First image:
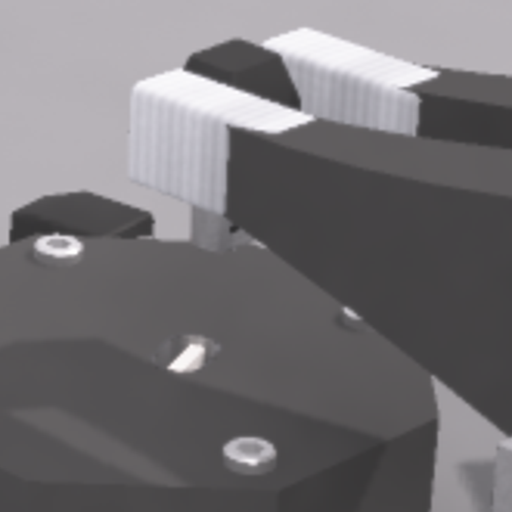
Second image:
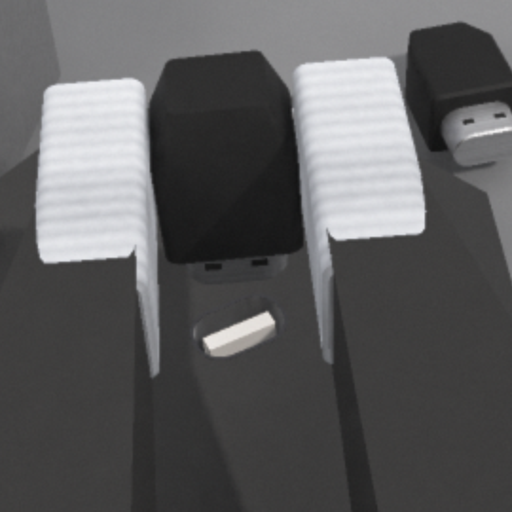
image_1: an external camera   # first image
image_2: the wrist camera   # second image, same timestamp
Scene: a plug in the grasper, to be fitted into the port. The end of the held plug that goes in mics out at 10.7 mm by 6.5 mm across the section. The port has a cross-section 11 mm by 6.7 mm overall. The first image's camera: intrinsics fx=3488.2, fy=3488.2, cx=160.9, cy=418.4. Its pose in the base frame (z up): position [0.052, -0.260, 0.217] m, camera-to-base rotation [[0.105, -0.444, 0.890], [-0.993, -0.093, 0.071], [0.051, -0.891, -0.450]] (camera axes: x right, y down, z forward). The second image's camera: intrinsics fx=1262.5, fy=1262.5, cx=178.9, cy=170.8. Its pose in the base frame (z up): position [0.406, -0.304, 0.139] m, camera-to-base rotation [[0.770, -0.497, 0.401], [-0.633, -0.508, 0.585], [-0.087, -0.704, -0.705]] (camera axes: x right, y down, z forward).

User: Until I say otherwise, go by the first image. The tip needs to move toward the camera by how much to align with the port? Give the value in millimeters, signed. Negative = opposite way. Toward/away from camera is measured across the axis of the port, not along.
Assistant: -3
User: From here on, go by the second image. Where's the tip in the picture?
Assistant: [236, 260]
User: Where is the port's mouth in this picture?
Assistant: [238, 326]
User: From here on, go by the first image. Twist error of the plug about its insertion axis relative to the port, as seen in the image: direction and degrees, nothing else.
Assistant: clockwise 22°
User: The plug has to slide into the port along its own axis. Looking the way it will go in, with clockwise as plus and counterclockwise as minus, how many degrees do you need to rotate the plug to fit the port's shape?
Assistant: -22°
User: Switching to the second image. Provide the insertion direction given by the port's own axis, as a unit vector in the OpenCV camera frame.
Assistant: [0.09, 0.70, 0.70]
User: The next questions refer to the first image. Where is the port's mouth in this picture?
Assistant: [186, 353]
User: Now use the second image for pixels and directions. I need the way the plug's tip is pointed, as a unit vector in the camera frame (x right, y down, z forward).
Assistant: [0.11, 0.71, 0.70]
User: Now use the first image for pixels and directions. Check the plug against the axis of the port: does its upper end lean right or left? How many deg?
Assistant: left, 1°
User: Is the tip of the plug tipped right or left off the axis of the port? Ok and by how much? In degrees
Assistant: right, 1°
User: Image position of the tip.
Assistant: [227, 237]
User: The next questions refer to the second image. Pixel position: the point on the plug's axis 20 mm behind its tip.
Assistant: [220, 120]
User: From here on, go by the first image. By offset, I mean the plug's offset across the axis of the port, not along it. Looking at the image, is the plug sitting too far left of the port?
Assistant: No
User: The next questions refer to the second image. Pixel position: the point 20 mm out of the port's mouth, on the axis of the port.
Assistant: [228, 211]
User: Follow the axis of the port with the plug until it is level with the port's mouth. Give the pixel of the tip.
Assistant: [245, 364]
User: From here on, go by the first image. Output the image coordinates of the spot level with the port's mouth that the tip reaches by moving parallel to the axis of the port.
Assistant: [219, 366]
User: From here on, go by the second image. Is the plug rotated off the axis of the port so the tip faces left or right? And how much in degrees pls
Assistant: right, 1°
